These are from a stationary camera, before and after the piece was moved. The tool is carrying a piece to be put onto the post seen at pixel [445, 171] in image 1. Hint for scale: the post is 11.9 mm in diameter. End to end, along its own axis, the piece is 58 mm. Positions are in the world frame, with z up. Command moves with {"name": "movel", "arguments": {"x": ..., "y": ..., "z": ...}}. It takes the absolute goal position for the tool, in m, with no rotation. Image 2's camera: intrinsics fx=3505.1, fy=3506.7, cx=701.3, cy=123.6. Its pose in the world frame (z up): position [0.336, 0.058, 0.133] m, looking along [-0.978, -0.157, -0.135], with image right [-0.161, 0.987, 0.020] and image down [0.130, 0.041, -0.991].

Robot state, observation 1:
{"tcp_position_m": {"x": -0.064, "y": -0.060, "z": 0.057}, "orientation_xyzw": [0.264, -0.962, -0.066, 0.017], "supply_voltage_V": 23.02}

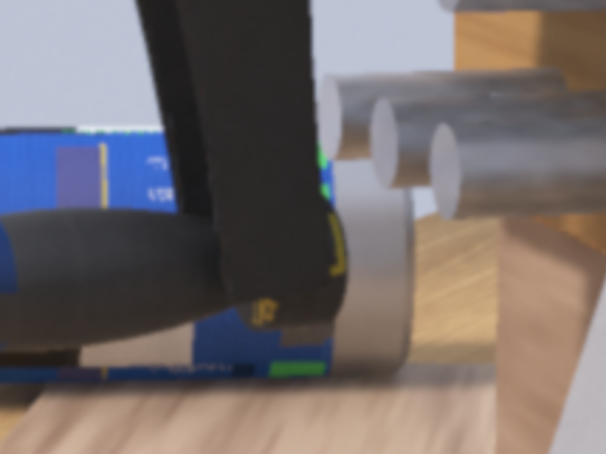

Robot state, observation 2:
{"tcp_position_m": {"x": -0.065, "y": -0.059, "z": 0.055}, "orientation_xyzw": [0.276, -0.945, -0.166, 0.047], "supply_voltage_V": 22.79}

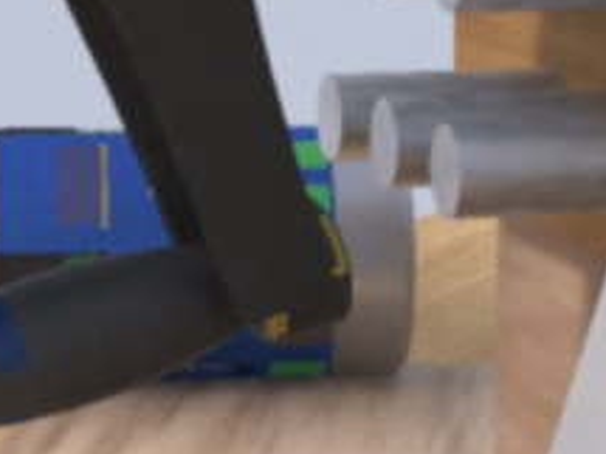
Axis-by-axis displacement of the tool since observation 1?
{"x": -0.001, "y": 0.001, "z": -0.002}
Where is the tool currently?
{"x": -0.065, "y": -0.059, "z": 0.055}
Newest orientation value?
[0.276, -0.945, -0.166, 0.047]
